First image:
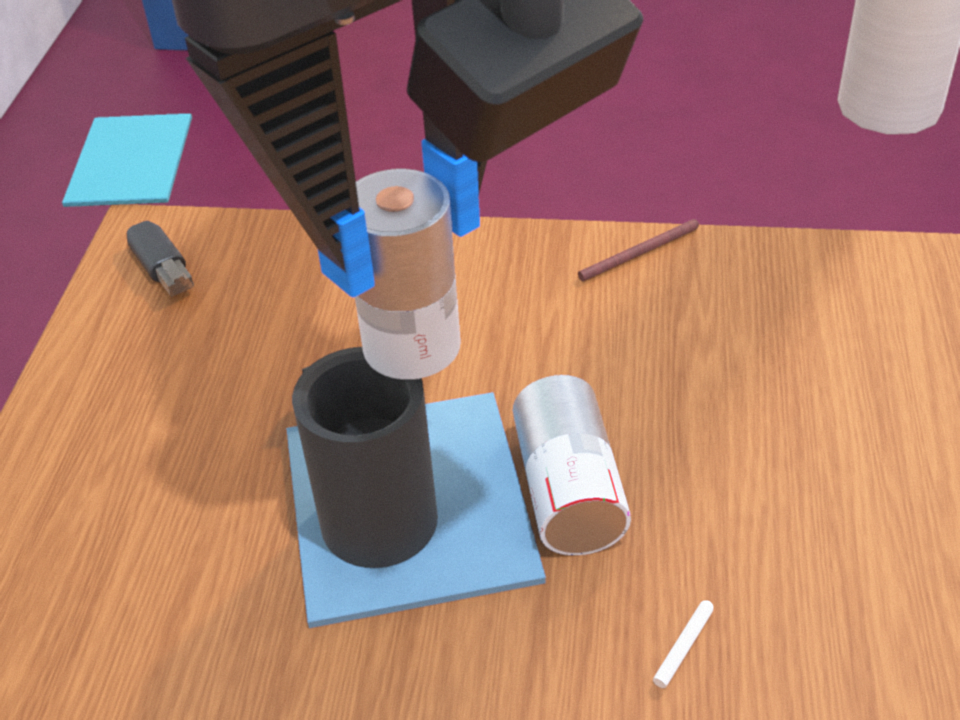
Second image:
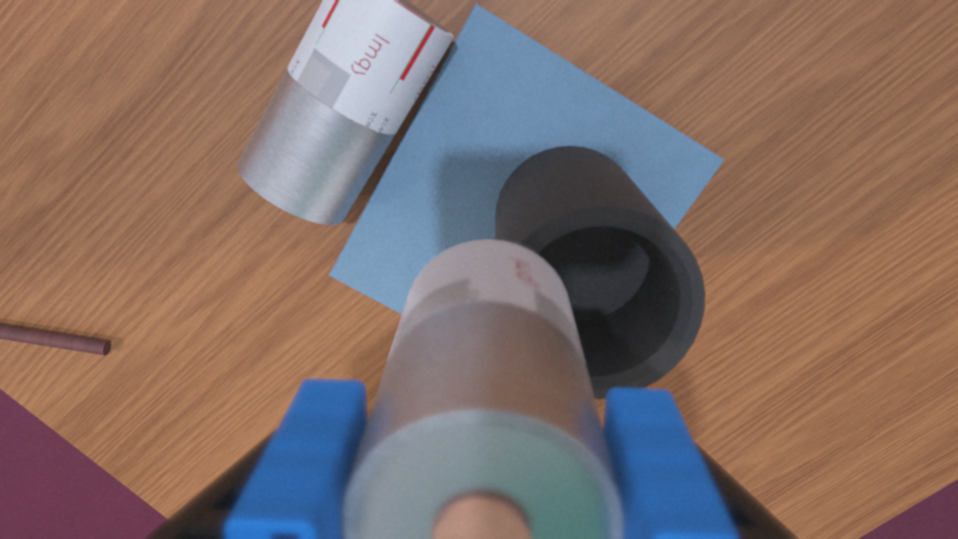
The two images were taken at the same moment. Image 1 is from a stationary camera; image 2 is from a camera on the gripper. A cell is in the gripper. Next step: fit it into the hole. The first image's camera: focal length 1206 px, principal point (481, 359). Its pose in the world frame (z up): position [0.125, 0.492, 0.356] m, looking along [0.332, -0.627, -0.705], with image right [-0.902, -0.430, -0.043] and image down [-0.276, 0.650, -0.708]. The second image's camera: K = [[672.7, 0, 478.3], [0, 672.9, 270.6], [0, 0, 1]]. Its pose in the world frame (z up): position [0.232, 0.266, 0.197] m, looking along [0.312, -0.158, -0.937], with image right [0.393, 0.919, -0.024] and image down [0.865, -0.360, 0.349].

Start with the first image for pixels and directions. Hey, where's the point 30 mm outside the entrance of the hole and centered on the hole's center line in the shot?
(347, 327)
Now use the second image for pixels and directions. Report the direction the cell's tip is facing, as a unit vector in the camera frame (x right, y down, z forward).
[0.02, -0.35, 0.94]
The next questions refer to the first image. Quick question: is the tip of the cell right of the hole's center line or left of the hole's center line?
right
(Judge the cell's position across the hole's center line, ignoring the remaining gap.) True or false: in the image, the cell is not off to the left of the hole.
True
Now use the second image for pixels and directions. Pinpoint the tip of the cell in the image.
(487, 317)
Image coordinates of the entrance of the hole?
(599, 308)
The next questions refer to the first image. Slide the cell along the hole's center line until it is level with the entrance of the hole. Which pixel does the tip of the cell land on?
(413, 359)
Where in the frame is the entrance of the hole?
(357, 392)
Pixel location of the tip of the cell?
(411, 345)
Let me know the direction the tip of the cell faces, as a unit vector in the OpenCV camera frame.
[0.04, 0.71, 0.70]
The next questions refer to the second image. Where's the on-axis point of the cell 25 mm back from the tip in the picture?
(486, 379)
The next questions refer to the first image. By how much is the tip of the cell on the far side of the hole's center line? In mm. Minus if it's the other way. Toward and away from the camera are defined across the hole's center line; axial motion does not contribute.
12
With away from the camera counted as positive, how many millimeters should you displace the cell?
-12 mm
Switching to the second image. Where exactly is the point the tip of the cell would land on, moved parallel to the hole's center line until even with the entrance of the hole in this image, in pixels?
(488, 303)
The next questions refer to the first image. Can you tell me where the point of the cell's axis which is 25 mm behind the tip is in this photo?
(405, 289)
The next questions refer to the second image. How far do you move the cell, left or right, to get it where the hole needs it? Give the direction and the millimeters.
23 mm right
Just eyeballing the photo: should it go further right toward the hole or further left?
It should go further right.
